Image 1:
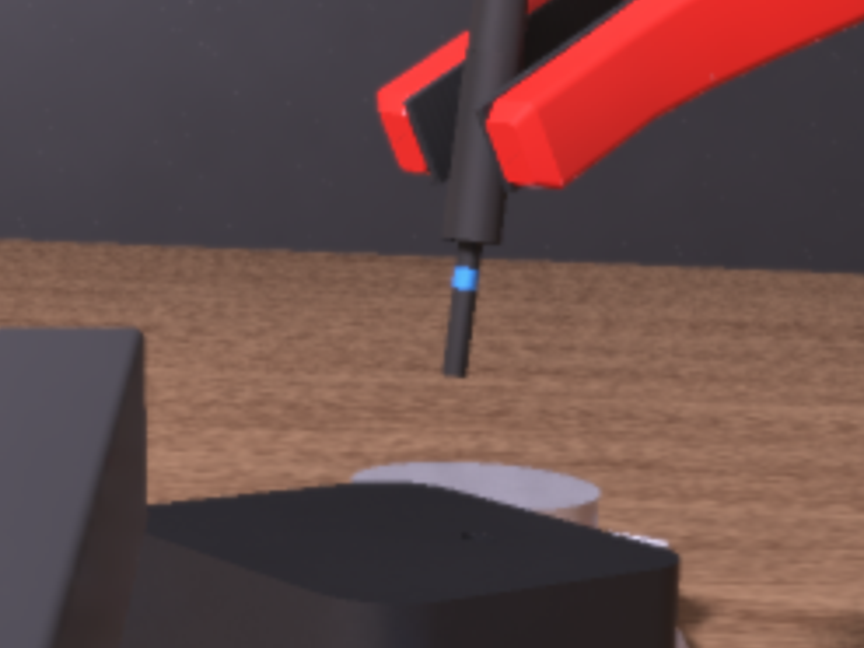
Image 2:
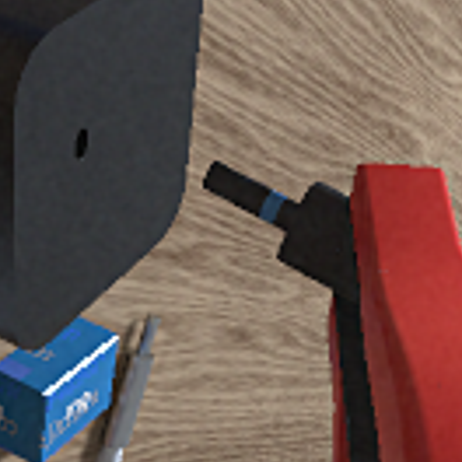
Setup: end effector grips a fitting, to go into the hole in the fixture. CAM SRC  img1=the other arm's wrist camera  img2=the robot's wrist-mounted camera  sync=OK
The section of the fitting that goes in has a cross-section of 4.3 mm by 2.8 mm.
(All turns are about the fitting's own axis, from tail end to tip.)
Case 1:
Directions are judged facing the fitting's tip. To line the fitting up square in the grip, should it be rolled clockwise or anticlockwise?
clockwise
